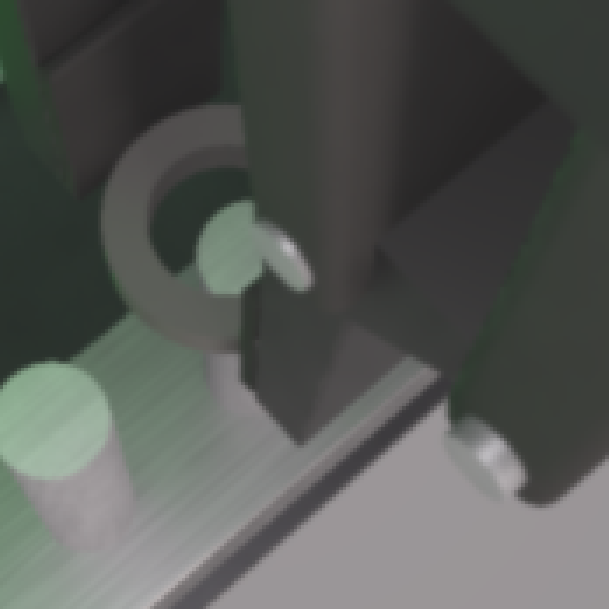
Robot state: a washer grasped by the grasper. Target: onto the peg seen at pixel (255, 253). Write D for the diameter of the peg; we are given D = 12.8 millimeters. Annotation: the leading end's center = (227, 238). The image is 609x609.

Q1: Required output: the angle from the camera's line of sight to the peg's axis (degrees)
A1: 21°

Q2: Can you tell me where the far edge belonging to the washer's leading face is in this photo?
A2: (230, 127)

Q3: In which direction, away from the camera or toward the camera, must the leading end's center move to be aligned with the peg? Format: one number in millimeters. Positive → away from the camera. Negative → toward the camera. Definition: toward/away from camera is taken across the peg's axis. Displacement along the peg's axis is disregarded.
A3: 10.3

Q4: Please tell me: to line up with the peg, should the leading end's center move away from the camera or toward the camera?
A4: away

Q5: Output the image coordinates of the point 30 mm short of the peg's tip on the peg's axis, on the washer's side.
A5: (260, 138)

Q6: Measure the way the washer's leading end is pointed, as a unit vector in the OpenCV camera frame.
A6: [0.00, 0.31, 0.95]

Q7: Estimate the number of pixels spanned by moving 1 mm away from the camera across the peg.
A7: 8.4

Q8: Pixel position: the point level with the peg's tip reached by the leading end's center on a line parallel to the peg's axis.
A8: (228, 342)
